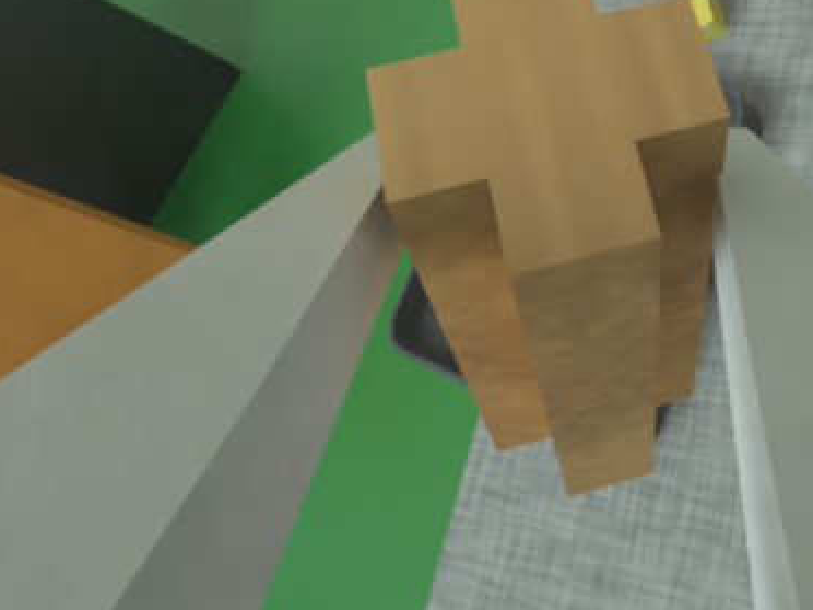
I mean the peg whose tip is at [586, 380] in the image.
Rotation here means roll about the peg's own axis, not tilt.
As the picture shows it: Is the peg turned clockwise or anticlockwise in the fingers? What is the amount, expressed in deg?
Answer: anticlockwise, 15°
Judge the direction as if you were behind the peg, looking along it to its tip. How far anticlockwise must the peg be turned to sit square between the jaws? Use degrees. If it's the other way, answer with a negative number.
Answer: -15
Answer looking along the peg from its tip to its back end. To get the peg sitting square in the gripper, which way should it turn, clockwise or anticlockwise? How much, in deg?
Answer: anticlockwise, 15°
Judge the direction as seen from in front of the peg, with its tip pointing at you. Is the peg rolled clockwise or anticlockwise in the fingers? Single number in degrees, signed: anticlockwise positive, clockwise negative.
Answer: -15
